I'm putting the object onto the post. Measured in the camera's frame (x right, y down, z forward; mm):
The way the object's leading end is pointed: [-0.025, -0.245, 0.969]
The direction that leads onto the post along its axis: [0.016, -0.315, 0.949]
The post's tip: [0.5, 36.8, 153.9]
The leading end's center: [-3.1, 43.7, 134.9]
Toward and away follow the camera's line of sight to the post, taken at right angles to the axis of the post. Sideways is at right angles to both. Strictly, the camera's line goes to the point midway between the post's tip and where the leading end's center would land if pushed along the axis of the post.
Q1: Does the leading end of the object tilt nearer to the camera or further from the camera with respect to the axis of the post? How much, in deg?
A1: Further, 4°

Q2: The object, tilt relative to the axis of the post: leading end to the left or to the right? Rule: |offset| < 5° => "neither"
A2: neither

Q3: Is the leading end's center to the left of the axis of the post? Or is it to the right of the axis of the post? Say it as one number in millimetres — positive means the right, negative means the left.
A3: -3.2

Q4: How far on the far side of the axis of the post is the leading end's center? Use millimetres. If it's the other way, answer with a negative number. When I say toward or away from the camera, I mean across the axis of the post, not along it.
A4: 0.6
